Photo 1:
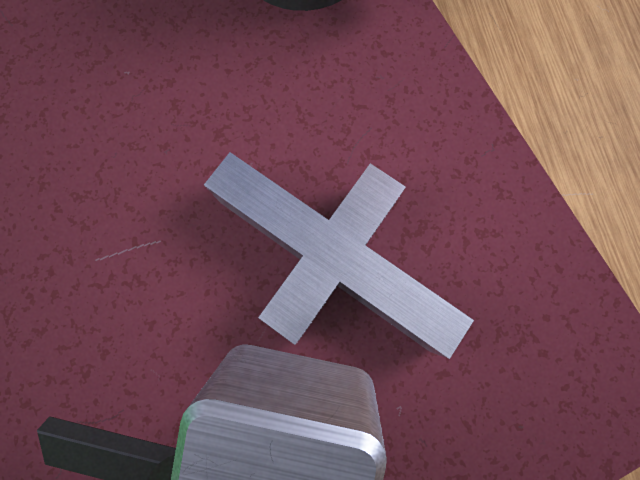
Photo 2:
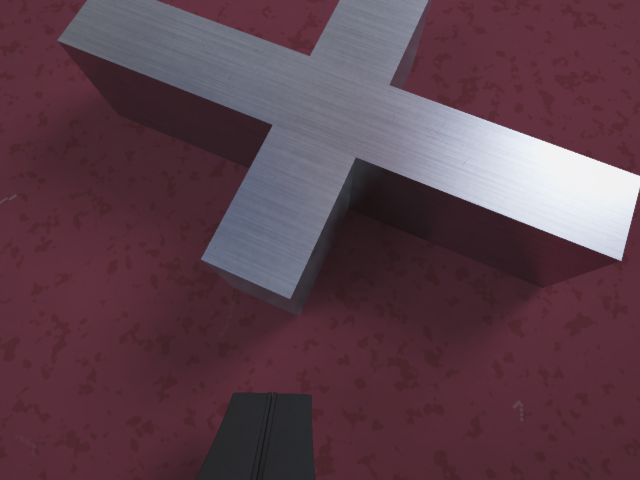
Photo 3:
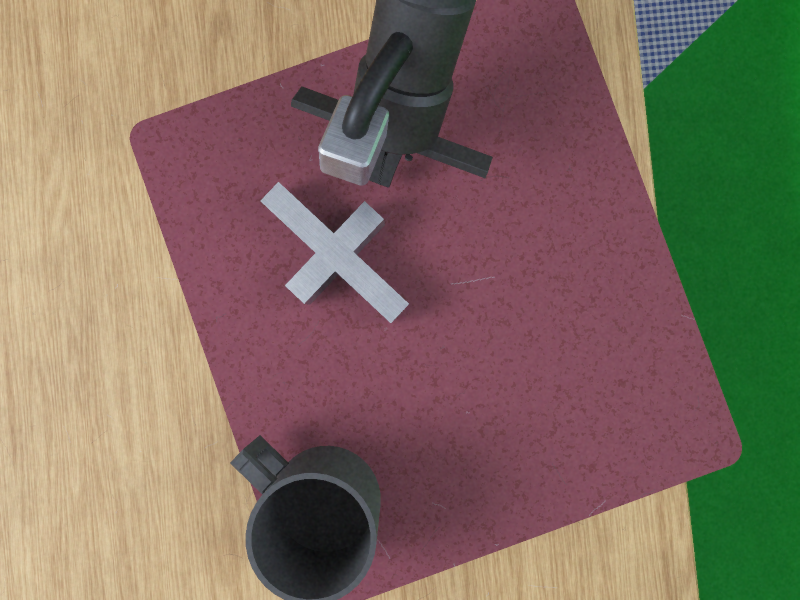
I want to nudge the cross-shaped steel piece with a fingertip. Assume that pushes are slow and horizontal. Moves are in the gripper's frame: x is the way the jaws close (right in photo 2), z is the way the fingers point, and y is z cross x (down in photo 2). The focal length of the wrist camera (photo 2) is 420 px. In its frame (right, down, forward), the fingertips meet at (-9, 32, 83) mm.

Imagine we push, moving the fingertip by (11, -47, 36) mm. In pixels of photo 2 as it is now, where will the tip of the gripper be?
(332, 135)

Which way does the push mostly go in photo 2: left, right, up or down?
up

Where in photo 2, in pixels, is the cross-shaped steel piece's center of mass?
(330, 140)

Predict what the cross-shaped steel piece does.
It slides along with almost no turn.

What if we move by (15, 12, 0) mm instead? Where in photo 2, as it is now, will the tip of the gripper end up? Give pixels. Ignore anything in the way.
(344, 447)

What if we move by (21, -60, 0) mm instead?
(402, 79)

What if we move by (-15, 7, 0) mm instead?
(199, 425)

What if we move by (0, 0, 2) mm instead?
(273, 394)
